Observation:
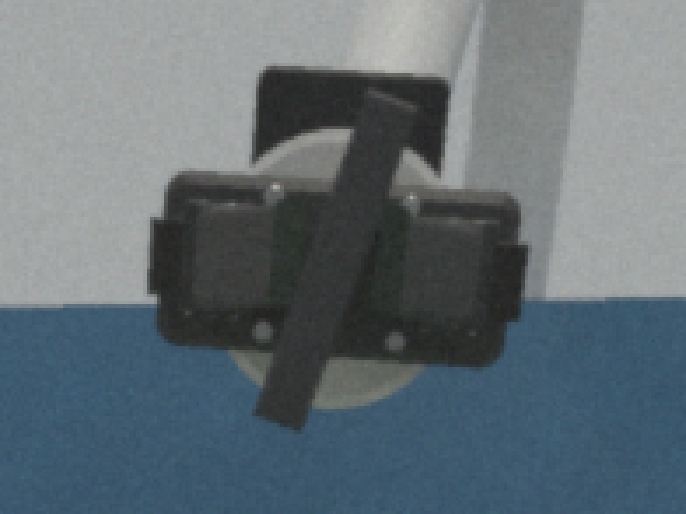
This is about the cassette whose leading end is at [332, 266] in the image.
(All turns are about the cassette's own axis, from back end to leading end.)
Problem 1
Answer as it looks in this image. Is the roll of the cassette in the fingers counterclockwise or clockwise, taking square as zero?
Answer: Clockwise
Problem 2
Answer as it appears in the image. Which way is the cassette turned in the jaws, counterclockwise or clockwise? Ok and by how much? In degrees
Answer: Clockwise, 15.1°
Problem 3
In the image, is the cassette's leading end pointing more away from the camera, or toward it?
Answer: Toward
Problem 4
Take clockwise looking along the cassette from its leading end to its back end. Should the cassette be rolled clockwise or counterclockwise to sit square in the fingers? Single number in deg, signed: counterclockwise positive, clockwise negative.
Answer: 15.1
